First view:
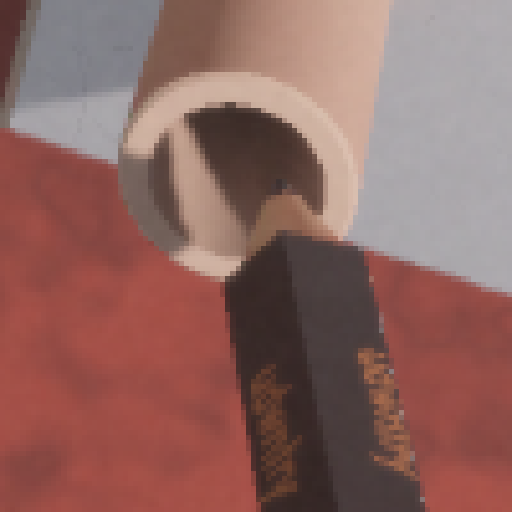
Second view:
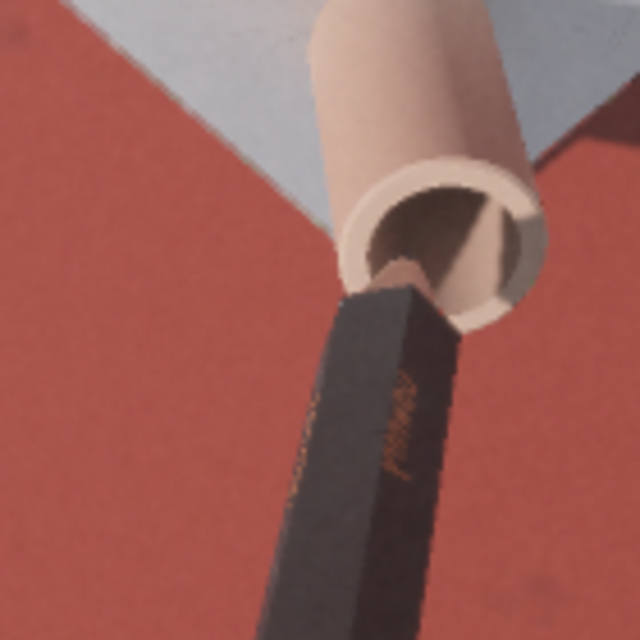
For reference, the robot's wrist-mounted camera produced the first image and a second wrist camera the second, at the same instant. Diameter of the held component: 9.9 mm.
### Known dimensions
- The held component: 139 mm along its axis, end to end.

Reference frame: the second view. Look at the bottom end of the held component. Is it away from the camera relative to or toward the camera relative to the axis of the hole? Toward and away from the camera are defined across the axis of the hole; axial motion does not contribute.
toward
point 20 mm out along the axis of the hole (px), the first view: [196, 357]
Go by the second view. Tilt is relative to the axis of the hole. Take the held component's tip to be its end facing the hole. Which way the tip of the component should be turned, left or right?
It should be turned to the left.
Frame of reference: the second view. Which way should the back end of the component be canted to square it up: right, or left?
It should be canted right.
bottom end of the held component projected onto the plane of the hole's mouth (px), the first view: [281, 175]
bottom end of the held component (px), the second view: [407, 256]
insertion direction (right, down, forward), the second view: [0.00, -0.66, 0.75]
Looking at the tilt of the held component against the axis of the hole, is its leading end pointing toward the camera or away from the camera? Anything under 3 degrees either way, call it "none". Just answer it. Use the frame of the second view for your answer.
away
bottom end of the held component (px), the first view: [279, 187]
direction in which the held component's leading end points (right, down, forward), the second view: [0.19, -0.58, 0.79]
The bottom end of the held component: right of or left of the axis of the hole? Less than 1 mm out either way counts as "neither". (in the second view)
left
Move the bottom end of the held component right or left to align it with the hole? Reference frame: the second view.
right
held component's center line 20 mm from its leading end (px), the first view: [314, 360]
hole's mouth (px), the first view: [237, 183]
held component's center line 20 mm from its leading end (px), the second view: [381, 392]
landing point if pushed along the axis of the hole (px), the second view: [405, 246]
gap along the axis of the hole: 1.4 mm
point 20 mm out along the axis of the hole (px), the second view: [476, 411]
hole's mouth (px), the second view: [443, 252]
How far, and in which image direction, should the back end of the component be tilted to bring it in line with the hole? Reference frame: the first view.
12° to the left
